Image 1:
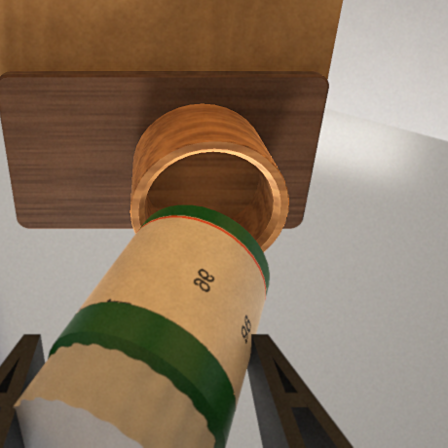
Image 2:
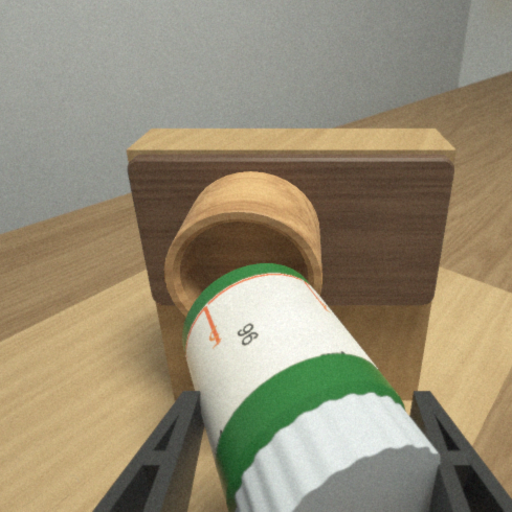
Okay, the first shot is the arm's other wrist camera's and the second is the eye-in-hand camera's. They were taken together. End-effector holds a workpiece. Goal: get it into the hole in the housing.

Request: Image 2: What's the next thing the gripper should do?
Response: Swing the workpiece's back end 23° left and 7° away from the camera, pivoting on its leading end. Move the workpiece 4.7 mm left and 2.9 mm away from the camera. Then push it straight in.
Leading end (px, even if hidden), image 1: [201, 259]
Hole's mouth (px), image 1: [209, 212]
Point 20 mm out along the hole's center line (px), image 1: [218, 249]
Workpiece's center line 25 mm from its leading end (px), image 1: [171, 320]
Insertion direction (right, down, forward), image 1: [0.00, -0.44, 0.90]
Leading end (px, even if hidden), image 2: [250, 320]
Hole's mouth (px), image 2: [243, 281]
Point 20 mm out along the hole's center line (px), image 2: [235, 319]
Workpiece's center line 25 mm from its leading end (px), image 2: [281, 378]
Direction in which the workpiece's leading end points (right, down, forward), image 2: [-0.41, -0.38, 0.83]
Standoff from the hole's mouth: 22.4 mm
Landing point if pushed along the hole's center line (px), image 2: [258, 277]
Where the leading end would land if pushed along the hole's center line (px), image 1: [194, 217]
